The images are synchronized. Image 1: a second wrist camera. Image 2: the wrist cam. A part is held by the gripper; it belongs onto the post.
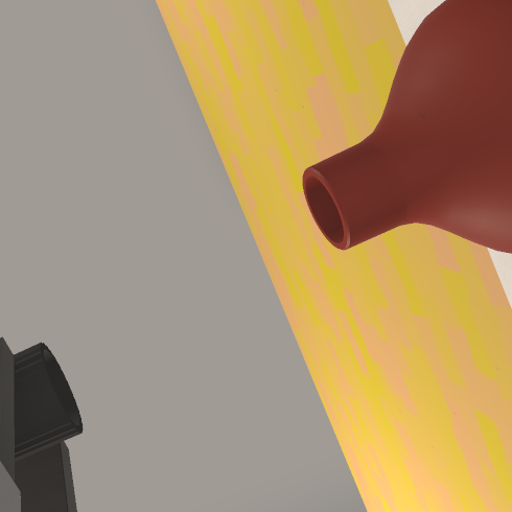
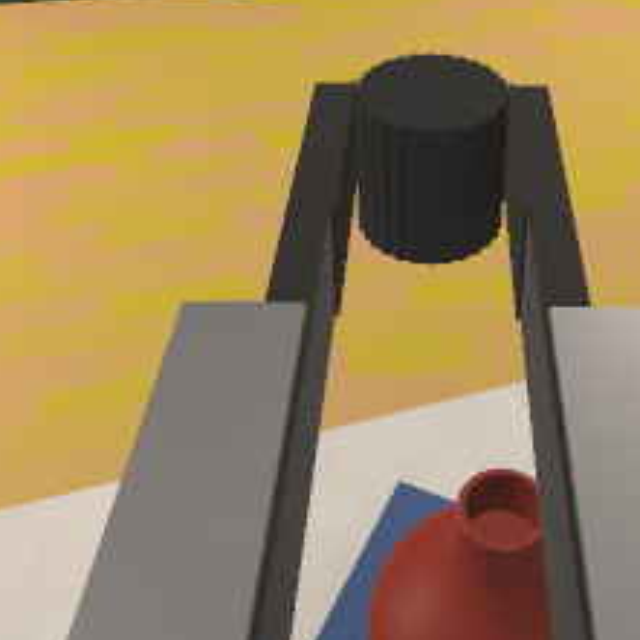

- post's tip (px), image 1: (323, 210)
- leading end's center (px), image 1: (61, 387)
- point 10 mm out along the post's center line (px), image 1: (286, 227)
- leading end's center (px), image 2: (430, 217)
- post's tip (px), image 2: (504, 507)
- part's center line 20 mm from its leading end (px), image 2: (431, 138)
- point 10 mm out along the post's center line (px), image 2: (506, 480)
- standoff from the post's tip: 86 mm
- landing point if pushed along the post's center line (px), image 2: (425, 488)
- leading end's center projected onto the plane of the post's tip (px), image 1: (334, 266)
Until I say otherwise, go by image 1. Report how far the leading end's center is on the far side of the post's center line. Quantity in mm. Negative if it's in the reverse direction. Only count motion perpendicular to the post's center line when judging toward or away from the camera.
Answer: 14
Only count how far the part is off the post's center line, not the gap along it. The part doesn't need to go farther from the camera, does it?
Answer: No, it doesn't.
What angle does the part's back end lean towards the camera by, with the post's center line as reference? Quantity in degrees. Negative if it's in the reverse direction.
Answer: 0.0
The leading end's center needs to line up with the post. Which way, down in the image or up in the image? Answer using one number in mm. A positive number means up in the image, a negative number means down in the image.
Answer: 15
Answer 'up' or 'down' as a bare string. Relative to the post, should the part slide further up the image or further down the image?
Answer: up
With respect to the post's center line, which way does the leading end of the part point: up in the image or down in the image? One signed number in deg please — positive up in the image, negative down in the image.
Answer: 0.0
